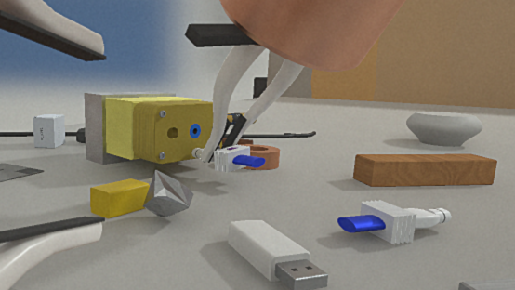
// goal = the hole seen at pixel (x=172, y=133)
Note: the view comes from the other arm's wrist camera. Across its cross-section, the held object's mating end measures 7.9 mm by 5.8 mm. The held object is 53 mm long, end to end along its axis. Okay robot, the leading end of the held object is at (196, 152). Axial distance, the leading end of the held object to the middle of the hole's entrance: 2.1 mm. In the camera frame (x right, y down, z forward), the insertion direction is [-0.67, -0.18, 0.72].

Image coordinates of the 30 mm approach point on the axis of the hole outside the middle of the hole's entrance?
(206, 139)
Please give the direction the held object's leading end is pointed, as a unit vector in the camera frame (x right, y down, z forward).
[-0.67, -0.14, 0.73]
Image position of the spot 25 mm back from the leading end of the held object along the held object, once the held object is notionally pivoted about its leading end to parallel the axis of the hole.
(223, 158)
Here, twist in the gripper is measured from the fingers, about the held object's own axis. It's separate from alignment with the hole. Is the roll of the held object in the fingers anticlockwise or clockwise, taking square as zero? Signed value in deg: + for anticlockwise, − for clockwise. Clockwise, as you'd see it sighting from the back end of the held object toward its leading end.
0
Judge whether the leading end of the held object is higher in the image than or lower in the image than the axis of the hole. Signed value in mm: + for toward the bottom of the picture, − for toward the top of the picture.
9.0
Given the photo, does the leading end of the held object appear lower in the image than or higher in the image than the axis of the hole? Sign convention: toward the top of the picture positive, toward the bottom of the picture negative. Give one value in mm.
-9.0
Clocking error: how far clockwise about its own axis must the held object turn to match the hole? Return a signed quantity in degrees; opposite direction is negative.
5
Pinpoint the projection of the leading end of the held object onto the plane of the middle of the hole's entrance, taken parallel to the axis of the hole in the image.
(194, 151)
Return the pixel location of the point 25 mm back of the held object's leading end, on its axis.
(223, 156)
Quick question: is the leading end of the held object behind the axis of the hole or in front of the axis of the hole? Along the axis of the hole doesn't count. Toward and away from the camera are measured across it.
Behind
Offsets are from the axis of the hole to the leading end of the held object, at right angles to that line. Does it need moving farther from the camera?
No.
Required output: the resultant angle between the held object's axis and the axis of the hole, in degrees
3
